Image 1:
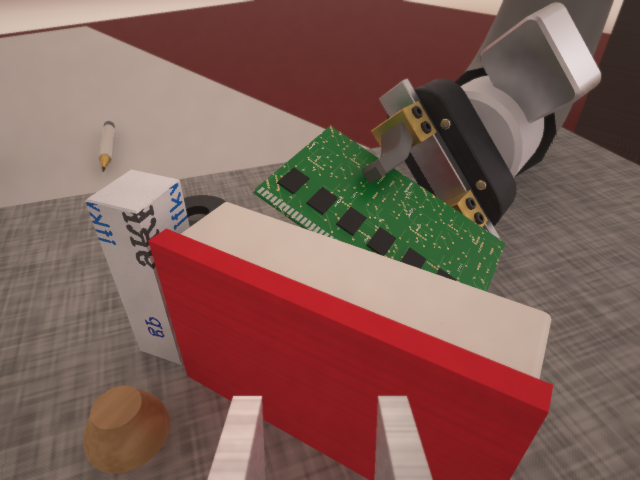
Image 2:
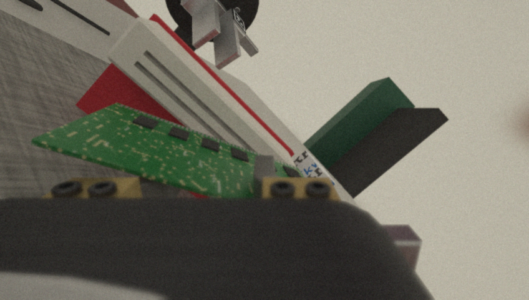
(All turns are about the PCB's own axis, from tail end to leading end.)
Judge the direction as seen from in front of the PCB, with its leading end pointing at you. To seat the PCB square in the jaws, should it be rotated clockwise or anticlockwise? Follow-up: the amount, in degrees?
Clockwise, 24°
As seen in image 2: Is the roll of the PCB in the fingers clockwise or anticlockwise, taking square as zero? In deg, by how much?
Clockwise, 24°
